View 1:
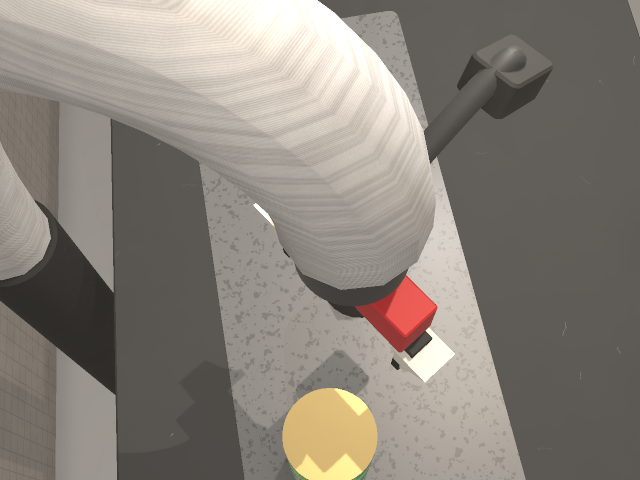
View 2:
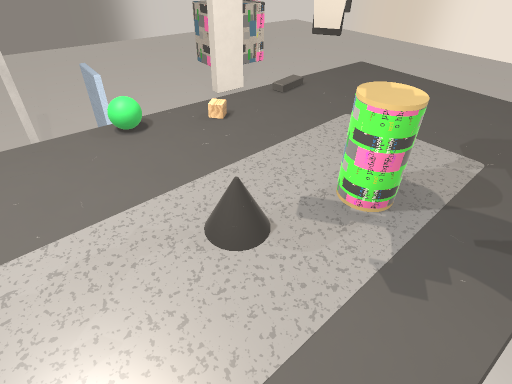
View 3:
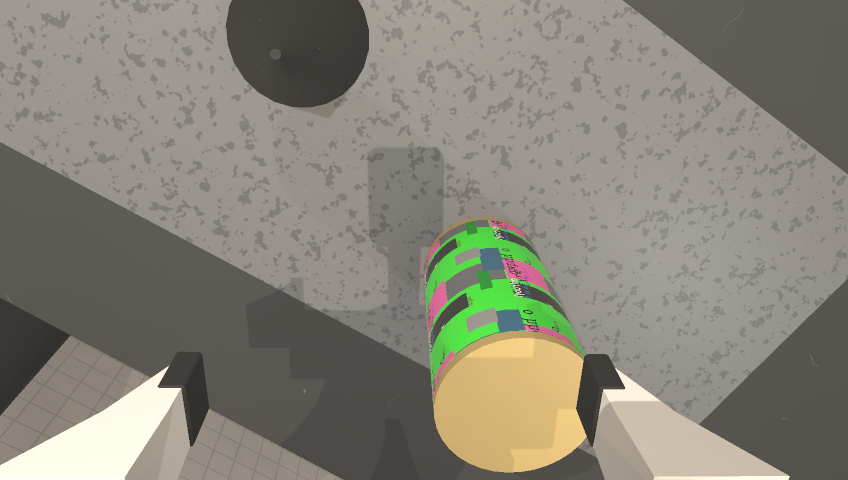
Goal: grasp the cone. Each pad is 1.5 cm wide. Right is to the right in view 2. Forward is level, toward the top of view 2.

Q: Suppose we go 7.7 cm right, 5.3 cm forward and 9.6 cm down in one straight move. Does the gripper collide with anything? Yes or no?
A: Yes
